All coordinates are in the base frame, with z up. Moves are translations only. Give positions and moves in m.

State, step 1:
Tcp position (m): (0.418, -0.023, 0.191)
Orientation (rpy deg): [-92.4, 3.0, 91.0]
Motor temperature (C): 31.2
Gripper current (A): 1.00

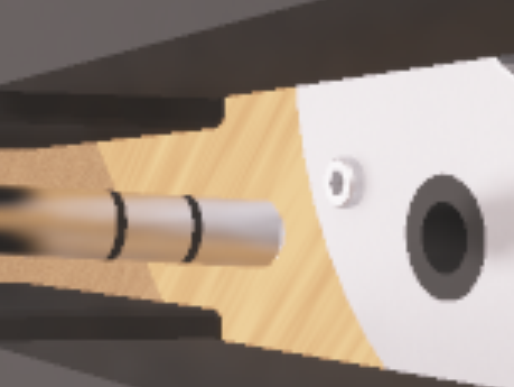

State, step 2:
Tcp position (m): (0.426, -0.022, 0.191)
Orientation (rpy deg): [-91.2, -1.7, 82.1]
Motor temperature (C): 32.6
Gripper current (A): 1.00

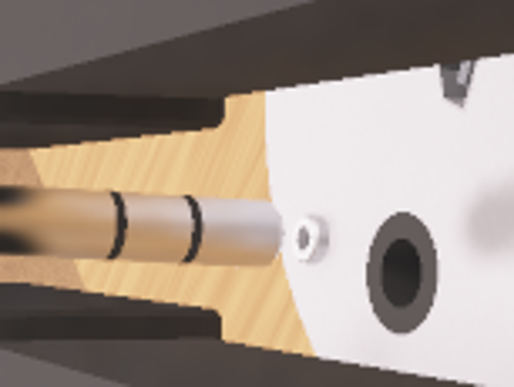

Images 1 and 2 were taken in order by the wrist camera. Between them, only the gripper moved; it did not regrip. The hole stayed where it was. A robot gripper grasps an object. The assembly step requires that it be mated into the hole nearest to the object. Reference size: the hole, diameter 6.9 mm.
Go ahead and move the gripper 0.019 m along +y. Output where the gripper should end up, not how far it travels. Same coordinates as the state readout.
(0.426, -0.003, 0.191)

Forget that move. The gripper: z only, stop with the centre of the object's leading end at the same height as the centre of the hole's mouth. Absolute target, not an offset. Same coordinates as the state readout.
(0.426, -0.022, 0.176)
